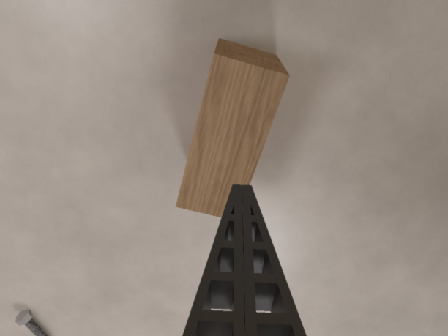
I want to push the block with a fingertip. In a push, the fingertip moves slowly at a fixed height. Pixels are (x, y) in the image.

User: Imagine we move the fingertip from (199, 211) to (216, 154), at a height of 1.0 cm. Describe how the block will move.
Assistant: It slides along with almost no turn.

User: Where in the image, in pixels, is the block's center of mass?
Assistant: (227, 128)

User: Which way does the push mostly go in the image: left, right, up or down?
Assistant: up
